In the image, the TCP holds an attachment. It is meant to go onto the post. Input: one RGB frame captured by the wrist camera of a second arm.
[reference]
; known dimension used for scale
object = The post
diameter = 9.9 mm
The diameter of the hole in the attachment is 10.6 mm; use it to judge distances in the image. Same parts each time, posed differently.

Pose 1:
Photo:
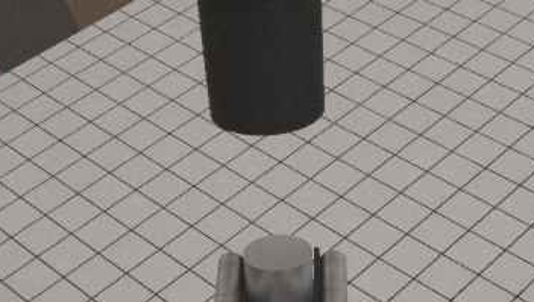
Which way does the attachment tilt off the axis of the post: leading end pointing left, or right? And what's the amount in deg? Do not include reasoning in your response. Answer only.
0°
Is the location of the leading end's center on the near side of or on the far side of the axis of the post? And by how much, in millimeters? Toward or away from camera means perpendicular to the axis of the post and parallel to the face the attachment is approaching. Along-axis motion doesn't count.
0 mm

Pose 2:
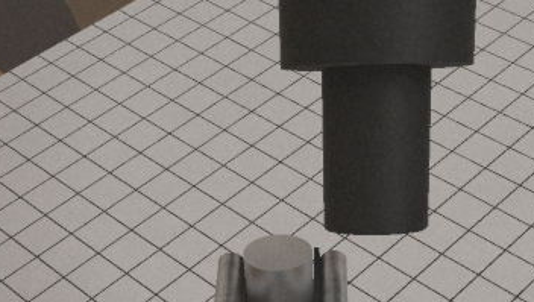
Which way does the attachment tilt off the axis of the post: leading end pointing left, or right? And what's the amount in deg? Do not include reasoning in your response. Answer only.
Left, 1°
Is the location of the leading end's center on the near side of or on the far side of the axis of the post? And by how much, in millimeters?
Far side, 1 mm

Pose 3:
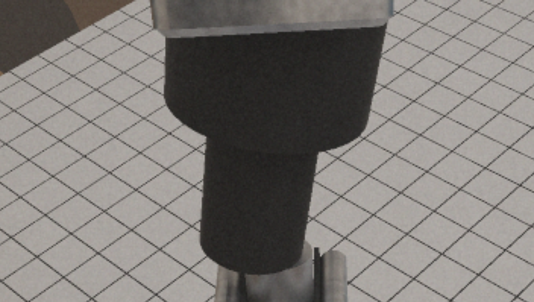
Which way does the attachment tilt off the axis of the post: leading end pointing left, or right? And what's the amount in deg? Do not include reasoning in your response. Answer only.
Left, 10°
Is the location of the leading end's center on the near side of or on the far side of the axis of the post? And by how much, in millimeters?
0 mm

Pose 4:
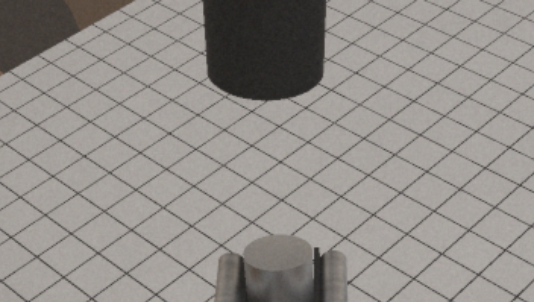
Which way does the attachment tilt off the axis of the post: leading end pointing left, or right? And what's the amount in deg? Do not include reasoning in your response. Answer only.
Left, 3°
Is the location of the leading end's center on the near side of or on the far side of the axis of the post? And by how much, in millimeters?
Far side, 2 mm

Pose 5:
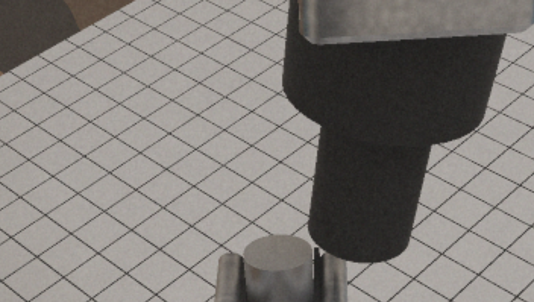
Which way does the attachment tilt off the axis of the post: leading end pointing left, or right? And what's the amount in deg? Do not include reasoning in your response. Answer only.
Left, 8°
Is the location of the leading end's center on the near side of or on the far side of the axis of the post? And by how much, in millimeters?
Far side, 1 mm

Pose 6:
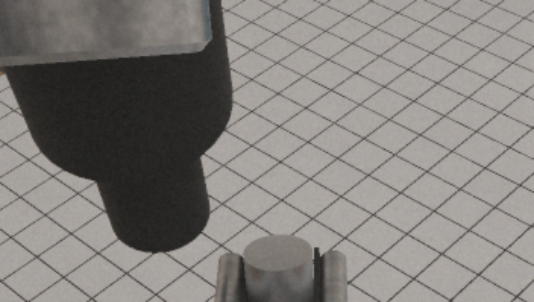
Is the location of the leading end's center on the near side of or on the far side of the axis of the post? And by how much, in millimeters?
Far side, 8 mm

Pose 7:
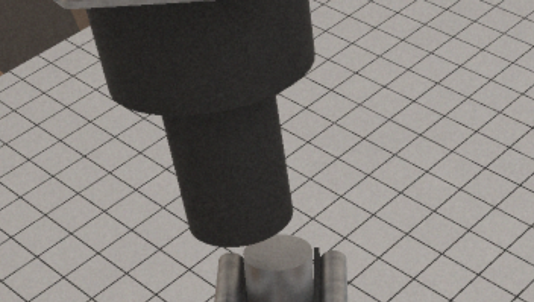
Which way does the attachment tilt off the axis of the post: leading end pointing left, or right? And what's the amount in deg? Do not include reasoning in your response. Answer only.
Right, 5°

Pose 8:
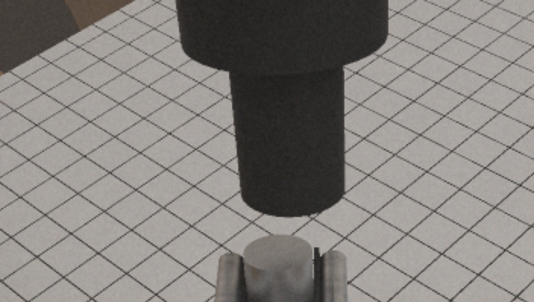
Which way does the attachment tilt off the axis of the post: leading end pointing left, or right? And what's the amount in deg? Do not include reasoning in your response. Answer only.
0°
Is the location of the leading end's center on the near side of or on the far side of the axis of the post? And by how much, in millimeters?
Far side, 3 mm
